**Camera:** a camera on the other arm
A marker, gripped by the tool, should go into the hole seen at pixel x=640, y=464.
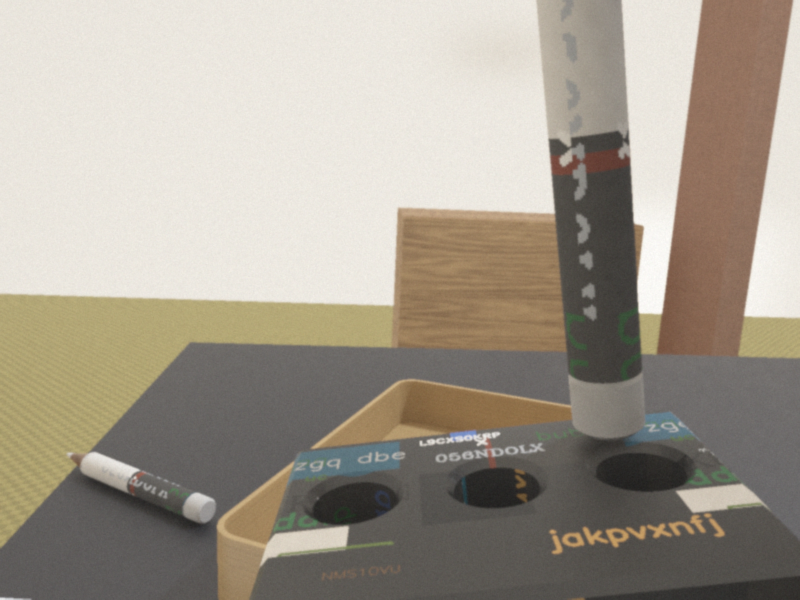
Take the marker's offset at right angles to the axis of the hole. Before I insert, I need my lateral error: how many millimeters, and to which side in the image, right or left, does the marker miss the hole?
4.8 mm, left
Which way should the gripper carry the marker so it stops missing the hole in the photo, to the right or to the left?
It should carry it to the right.
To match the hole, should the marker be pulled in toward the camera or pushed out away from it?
Pulled in
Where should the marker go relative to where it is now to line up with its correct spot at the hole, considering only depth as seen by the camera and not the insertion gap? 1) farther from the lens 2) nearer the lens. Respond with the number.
2
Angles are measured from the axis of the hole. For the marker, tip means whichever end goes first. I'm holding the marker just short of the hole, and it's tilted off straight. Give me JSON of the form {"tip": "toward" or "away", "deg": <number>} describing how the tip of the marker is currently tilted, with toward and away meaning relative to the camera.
{"tip": "away", "deg": 2}
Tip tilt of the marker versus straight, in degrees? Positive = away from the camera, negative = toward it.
+2°
